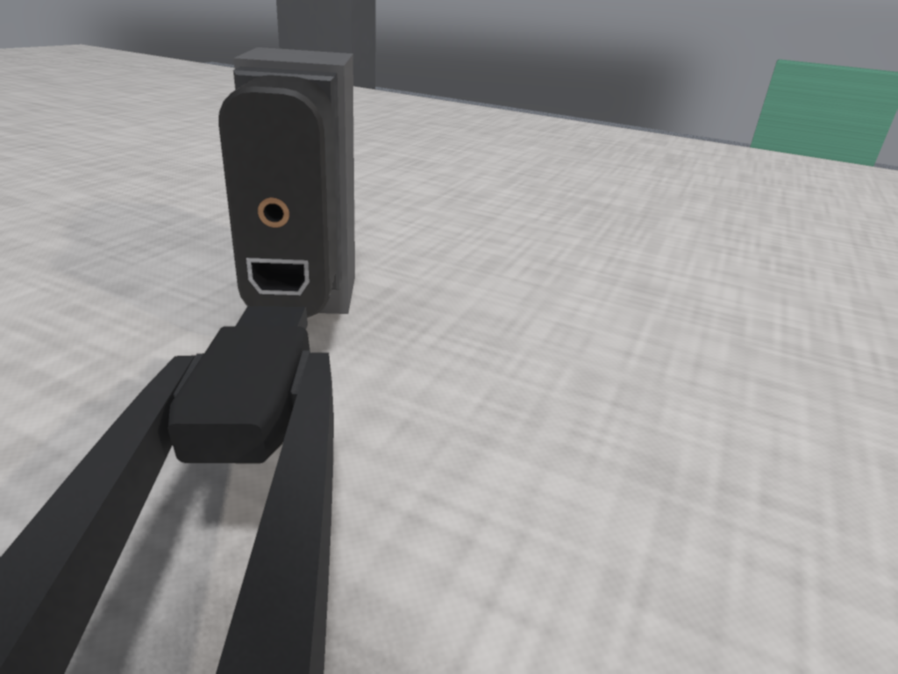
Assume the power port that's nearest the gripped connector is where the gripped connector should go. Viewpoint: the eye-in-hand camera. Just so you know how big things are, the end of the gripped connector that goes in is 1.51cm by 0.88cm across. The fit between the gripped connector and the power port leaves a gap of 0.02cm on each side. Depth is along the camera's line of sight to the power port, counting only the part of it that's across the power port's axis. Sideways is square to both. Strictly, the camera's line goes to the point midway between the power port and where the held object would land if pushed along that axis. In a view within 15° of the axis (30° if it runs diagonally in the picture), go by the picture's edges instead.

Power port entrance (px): (278, 277)
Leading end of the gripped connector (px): (278, 321)
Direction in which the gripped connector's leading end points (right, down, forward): [0.00, -0.50, 0.86]
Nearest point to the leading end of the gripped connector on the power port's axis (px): (260, 320)
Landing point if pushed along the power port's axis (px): (295, 278)
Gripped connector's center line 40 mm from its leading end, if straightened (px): (242, 415)
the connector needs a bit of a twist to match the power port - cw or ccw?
cw
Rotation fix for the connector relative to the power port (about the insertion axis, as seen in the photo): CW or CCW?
CW
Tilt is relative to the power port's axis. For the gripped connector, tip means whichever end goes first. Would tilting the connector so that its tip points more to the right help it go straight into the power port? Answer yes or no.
no
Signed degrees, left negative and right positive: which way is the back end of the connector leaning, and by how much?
-3°
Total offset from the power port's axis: 5 mm
